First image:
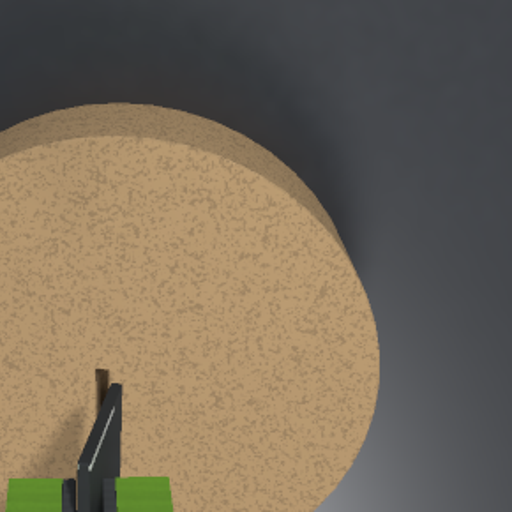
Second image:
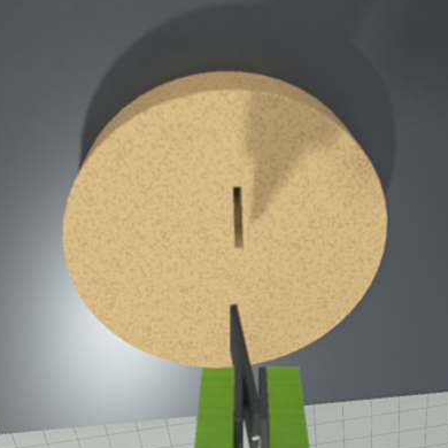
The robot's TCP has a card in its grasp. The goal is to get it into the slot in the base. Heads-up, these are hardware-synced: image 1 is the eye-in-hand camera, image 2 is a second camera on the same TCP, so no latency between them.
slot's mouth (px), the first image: [102, 416]
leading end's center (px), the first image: [115, 444]
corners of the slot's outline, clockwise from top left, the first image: [95, 370], [108, 370], [109, 460], [97, 459]
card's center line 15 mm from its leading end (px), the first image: [101, 484]
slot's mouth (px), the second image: [238, 218]
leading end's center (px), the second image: [233, 327]
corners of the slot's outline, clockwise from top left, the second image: [232, 187], [241, 186], [243, 247], [235, 248]
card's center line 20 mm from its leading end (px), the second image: [246, 390]
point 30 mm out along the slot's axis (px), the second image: [245, 270]
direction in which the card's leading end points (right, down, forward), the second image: [-0.21, -0.58, 0.79]
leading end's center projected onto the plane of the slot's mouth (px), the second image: [227, 264]
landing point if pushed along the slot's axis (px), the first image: [121, 345]
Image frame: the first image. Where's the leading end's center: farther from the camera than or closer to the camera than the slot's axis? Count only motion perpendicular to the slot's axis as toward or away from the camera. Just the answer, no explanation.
closer
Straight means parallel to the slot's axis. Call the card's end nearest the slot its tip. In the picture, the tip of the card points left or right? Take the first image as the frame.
right
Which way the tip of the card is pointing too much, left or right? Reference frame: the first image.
It points too much to the right.
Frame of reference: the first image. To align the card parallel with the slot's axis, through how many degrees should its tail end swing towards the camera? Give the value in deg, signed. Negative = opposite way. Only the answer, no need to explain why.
-14
